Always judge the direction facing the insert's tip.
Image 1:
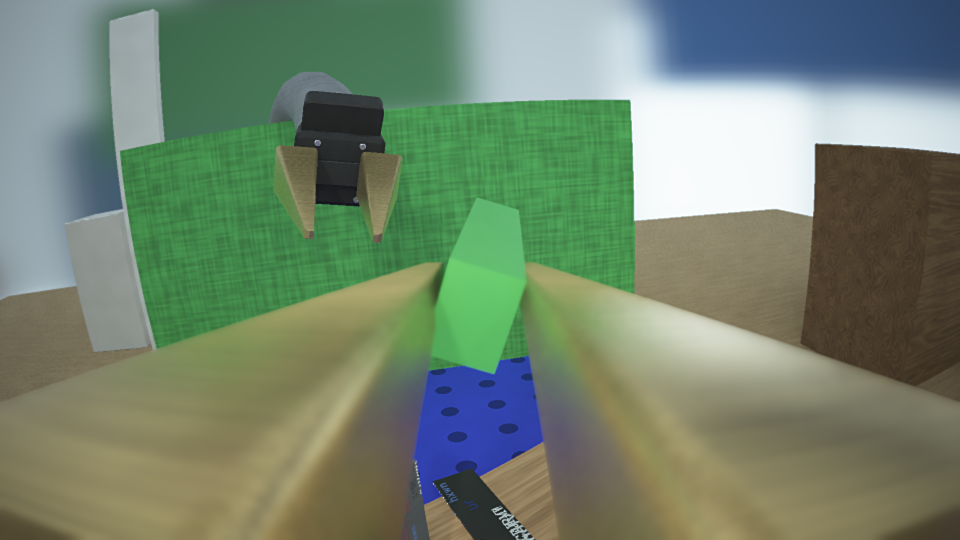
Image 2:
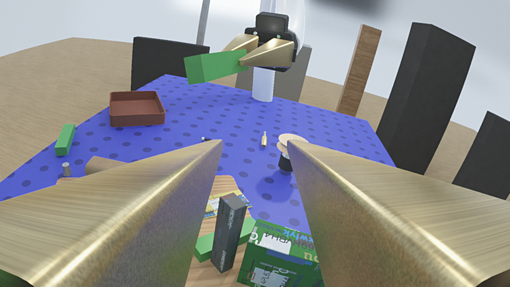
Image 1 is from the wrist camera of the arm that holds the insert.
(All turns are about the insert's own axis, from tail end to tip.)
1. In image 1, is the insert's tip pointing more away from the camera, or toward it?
Away
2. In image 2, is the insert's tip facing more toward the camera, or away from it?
Toward
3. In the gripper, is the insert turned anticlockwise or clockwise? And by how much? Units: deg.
Anticlockwise, 16 deg
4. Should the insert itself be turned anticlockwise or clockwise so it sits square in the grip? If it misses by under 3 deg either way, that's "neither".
Clockwise
